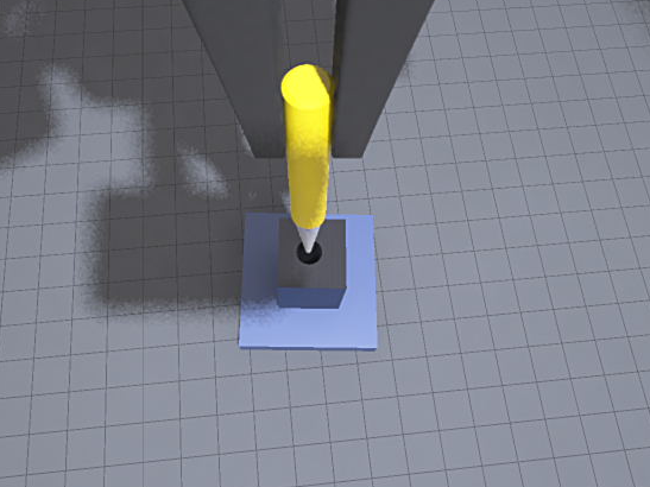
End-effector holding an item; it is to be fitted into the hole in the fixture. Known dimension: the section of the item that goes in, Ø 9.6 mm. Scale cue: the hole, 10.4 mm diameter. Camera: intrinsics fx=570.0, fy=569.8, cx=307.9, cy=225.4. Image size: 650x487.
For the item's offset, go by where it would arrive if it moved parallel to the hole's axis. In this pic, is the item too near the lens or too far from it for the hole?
Too near

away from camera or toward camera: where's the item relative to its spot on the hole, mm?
toward camera, 4.2 mm

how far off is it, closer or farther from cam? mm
closer, 4.2 mm

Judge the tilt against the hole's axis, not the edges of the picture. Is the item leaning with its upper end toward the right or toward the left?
Its upper end is leaning toward the left.

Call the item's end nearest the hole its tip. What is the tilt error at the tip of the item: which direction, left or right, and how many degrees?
Right, 2°
